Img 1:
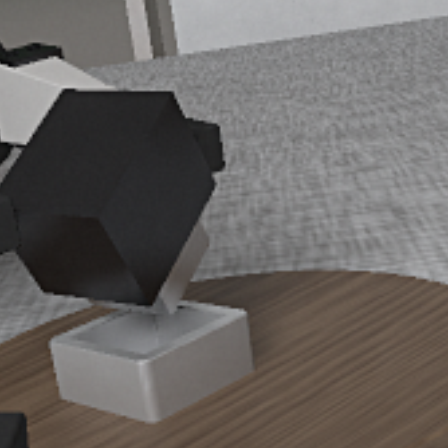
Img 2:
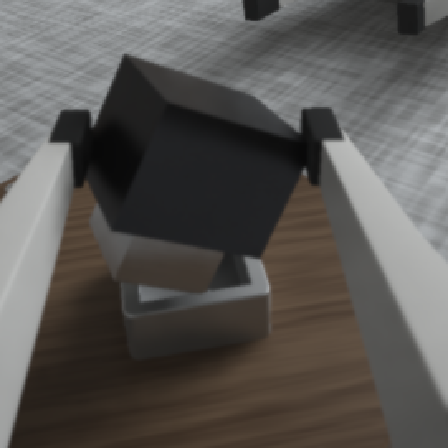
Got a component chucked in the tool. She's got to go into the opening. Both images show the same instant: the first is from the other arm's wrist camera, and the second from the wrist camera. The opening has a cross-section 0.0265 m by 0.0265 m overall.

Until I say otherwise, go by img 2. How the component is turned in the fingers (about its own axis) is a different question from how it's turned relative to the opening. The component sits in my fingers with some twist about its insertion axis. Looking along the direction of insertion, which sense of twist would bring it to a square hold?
Clockwise

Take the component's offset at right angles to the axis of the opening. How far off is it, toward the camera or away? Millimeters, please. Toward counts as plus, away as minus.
+9 mm

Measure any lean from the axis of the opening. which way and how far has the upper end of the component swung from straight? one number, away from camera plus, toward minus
+13°

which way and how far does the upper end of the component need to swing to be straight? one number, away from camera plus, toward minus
-13°

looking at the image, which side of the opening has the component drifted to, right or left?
left

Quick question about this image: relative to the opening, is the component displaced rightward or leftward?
It's displaced leftward.

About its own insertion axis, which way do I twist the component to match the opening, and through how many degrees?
Clockwise, through 12 degrees.

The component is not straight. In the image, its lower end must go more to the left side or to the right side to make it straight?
right

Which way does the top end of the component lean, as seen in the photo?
Right
